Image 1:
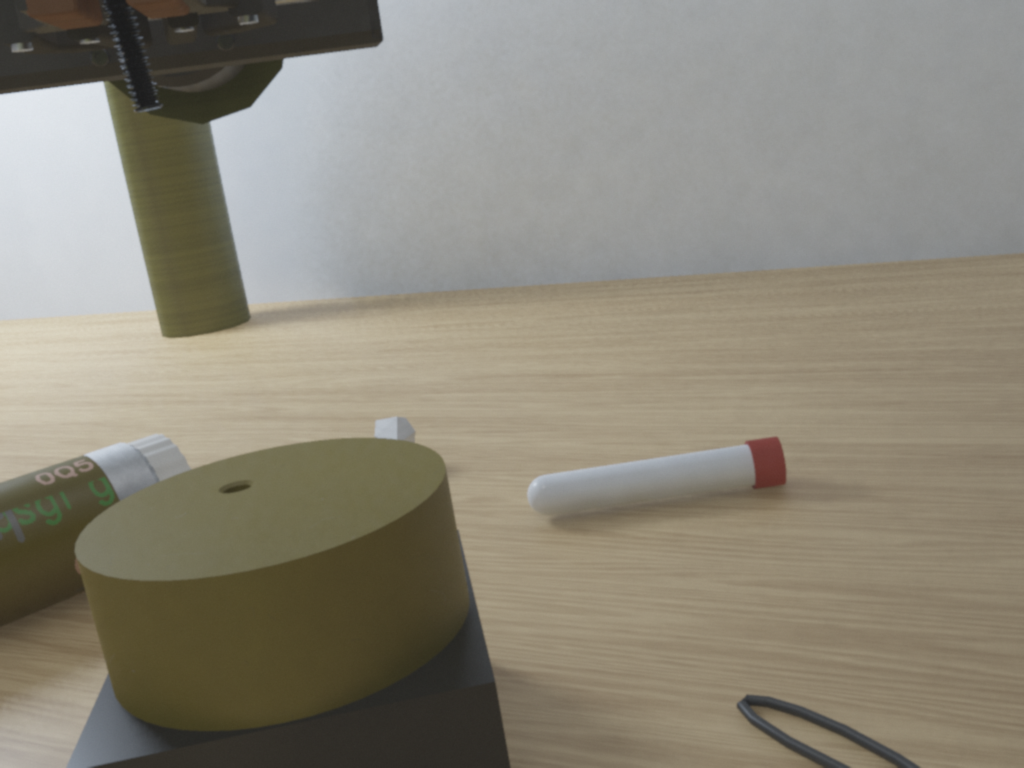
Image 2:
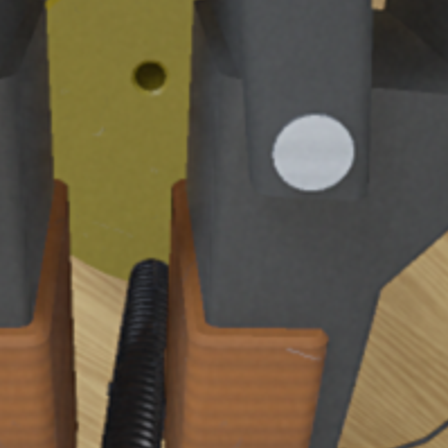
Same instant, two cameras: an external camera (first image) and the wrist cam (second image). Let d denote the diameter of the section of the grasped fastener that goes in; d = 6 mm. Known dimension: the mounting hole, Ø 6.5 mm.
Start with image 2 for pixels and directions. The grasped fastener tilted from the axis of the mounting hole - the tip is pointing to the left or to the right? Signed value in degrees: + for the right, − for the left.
4
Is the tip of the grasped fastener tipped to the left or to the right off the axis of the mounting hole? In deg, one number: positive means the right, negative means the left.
4
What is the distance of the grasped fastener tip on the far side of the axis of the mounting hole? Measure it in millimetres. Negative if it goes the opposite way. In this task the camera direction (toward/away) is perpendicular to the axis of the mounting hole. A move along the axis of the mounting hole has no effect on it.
0.1
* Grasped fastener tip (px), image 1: [148, 109]
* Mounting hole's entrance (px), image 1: [236, 486]
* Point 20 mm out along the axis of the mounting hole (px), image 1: [216, 402]
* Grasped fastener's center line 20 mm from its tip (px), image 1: [118, 10]
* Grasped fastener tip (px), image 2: [152, 277]
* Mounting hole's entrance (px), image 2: [150, 77]
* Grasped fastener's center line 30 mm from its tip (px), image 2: [132, 435]
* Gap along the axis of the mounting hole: 83.5 mm
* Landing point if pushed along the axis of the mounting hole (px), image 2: [150, 78]
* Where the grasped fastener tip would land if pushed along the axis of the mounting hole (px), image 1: [236, 486]
